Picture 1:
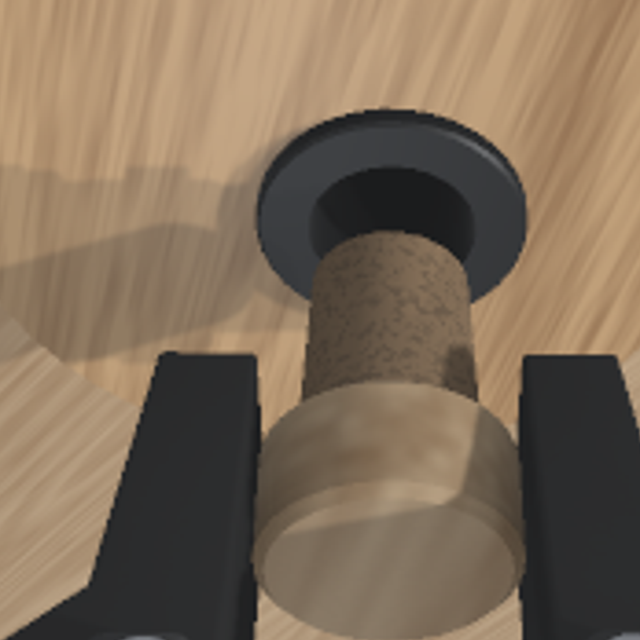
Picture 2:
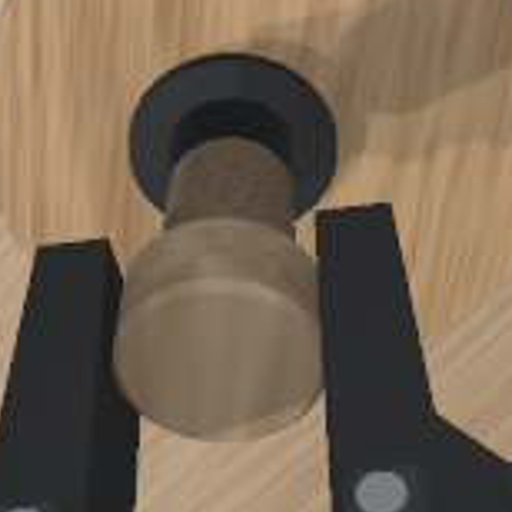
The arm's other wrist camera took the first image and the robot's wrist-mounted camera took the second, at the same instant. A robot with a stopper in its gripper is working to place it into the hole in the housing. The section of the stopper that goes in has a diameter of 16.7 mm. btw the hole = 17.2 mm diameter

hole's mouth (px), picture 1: (392, 231)
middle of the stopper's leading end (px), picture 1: (390, 289)
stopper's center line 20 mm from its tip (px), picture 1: (389, 444)
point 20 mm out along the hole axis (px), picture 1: (392, 375)
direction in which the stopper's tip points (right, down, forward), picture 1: [-0.03, -0.78, 0.63]
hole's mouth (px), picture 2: (232, 154)
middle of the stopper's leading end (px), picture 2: (231, 189)
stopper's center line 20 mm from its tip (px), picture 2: (225, 286)
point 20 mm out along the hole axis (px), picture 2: (226, 244)
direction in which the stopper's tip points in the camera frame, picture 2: [0.03, -0.58, 0.82]
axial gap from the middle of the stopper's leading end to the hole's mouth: 8.3 mm
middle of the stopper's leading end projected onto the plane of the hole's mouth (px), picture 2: (233, 153)
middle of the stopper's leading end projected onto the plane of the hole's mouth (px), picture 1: (390, 232)
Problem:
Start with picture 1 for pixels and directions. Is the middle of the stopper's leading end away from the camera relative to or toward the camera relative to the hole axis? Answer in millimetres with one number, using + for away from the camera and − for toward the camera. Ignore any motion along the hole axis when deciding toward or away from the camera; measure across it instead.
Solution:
0.1
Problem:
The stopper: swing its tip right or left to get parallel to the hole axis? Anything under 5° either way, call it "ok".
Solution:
ok
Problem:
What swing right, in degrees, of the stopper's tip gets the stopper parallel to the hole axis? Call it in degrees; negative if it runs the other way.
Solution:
0
